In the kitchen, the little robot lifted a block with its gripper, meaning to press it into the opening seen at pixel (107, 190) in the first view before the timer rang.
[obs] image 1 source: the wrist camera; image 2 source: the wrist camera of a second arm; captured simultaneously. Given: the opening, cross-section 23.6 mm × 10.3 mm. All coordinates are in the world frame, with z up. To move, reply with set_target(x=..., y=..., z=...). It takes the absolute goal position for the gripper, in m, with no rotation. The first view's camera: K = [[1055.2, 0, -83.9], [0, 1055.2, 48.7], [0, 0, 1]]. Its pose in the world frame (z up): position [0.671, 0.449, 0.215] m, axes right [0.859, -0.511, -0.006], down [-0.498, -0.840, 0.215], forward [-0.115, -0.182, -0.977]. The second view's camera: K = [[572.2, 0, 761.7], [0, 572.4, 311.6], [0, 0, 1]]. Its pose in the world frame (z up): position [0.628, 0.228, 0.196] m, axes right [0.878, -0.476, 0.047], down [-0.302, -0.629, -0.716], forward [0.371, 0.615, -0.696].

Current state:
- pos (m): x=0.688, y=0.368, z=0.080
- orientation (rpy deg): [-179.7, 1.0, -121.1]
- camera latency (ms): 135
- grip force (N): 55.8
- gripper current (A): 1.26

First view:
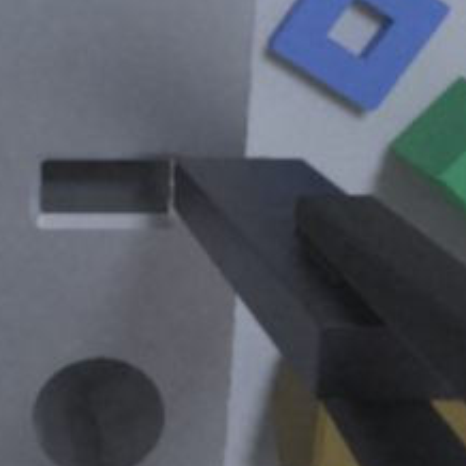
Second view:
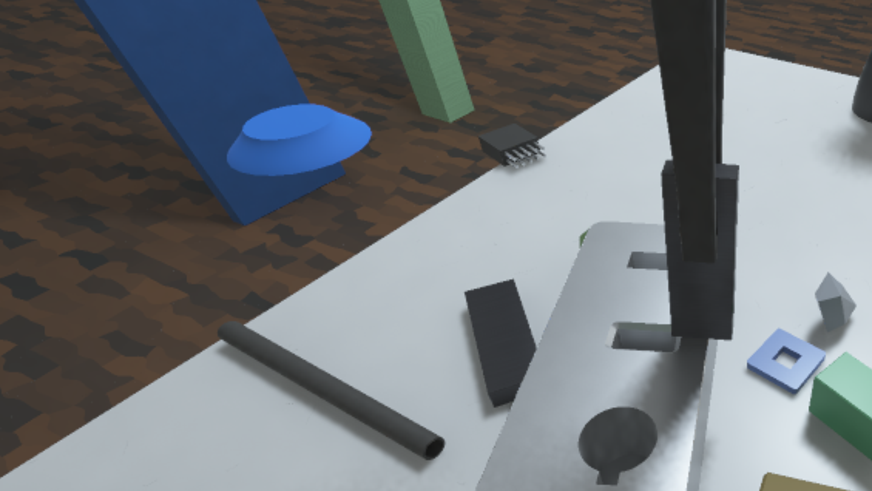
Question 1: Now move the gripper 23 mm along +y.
set_target(x=0.688, y=0.391, z=0.080)
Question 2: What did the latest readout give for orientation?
[-179.7, 1.0, -121.1]
